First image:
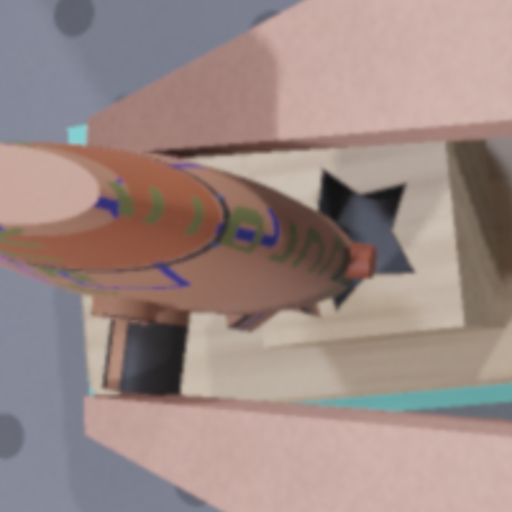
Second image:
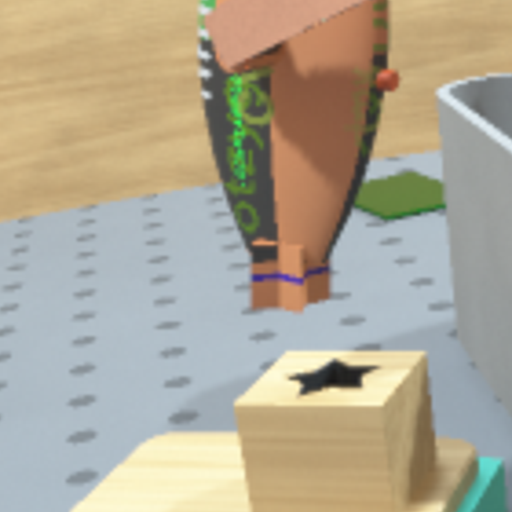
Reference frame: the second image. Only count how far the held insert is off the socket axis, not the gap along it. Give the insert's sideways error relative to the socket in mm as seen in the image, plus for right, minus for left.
-5 mm
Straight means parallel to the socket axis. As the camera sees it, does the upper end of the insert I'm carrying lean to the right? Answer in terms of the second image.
Yes
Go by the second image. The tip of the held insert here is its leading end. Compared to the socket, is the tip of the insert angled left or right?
Left.
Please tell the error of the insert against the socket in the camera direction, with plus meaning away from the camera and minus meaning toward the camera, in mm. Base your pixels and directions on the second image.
-3 mm
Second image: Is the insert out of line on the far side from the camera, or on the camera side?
On the camera side, 3 mm.
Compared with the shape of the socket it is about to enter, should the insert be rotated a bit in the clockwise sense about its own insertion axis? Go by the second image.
No
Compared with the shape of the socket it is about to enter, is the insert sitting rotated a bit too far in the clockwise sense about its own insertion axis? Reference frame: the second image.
Yes
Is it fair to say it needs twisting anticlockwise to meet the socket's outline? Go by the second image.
Yes
